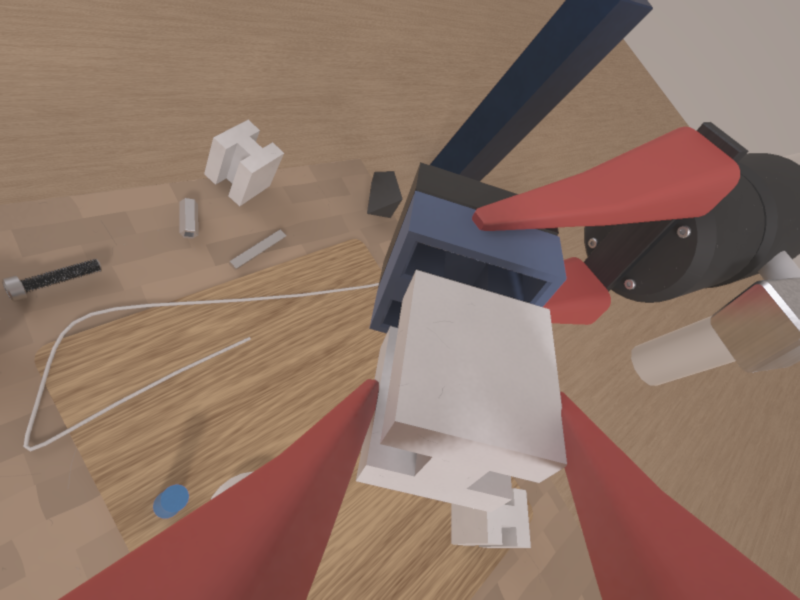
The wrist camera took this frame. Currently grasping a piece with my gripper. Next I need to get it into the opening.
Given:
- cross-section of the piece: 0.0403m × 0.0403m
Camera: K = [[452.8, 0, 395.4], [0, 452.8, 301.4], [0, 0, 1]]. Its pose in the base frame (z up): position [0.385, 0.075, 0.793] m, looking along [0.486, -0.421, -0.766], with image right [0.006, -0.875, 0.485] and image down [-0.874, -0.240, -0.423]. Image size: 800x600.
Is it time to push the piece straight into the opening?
Yes. It's lined up and straight, so slide it straight in.
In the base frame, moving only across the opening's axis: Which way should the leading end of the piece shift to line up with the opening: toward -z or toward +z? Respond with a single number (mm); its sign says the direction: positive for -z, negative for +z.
0
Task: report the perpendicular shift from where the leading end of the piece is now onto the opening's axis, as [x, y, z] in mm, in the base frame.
[0.0, 0.1, -0.4]
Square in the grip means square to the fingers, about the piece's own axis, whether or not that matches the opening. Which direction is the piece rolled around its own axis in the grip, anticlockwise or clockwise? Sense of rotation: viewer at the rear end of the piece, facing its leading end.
clockwise
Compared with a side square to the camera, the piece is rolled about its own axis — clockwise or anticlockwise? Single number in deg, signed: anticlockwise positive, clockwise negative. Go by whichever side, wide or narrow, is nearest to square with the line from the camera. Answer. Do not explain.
-20
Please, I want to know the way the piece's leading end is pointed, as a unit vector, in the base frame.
[0.97, -0.21, -0.12]
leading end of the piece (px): (457, 330)
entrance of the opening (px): (457, 306)
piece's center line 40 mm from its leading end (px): (451, 452)
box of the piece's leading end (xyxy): [383, 270, 541, 377]
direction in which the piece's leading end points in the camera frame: [0.13, -0.75, 0.65]
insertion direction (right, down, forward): [0.13, -0.75, 0.65]
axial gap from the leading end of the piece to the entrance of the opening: 10 mm
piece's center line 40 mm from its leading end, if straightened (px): (451, 452)
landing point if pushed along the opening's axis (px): (458, 305)
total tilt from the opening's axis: 0°
